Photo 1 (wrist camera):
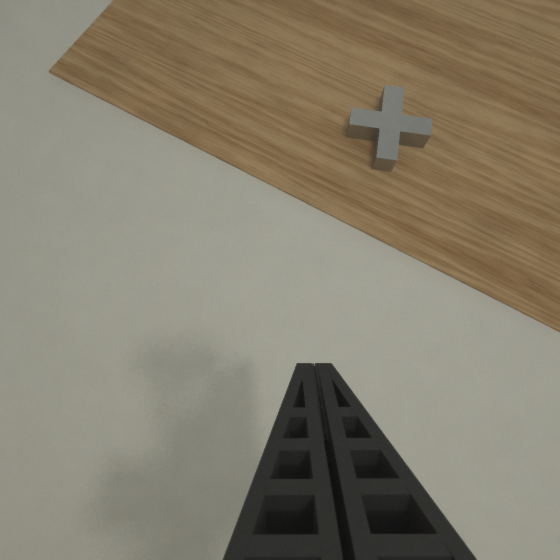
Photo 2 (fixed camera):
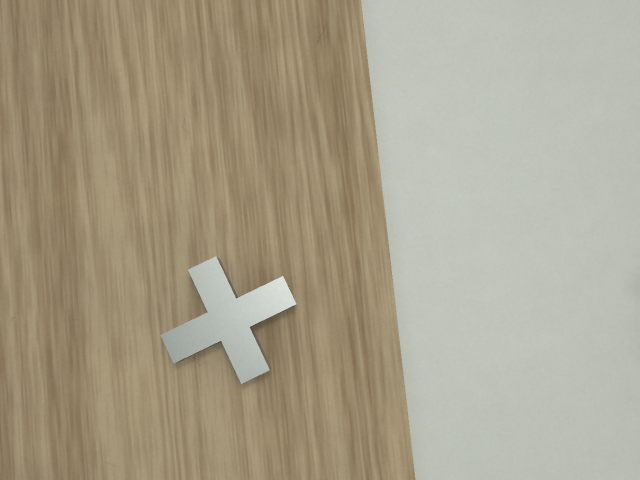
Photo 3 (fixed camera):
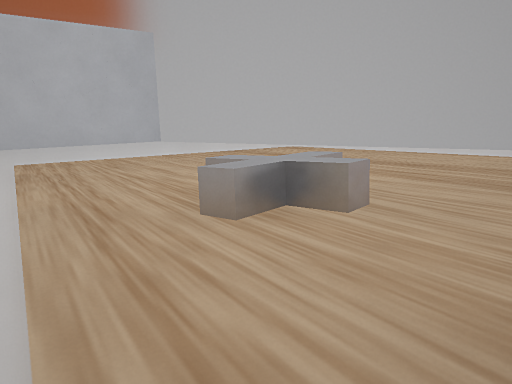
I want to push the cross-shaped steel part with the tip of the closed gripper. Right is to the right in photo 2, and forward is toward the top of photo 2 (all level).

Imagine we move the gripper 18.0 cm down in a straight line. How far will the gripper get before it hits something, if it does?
About 16.6 cm
